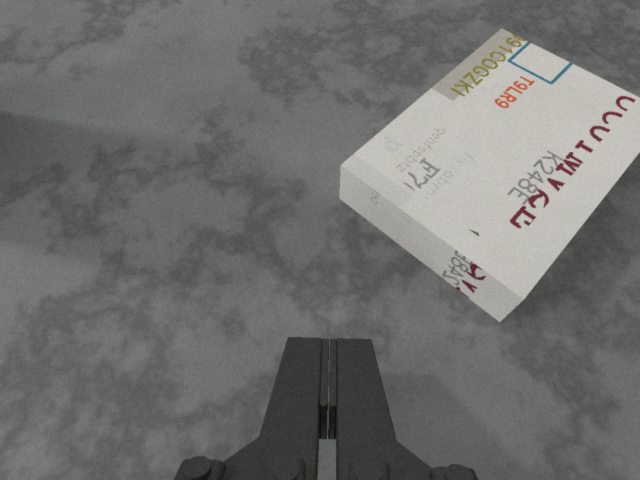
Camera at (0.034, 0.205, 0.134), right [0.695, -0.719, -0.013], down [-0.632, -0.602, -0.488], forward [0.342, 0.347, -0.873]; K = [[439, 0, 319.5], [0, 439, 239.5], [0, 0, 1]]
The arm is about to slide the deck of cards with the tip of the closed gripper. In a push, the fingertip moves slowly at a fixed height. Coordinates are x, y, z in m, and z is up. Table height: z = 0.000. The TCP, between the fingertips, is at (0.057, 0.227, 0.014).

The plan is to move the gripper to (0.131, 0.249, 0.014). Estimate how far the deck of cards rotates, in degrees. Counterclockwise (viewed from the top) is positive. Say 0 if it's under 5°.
-13
